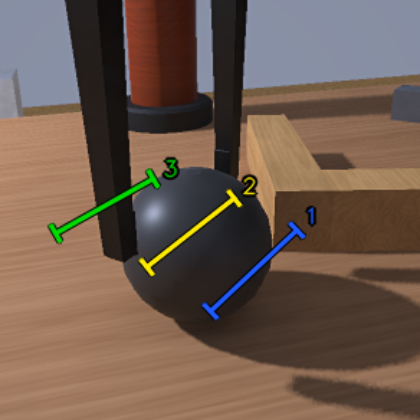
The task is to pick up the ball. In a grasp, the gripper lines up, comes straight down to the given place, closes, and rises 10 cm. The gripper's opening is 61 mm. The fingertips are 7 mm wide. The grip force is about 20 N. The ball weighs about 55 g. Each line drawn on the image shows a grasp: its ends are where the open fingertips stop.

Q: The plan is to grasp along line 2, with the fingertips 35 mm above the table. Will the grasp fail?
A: No.
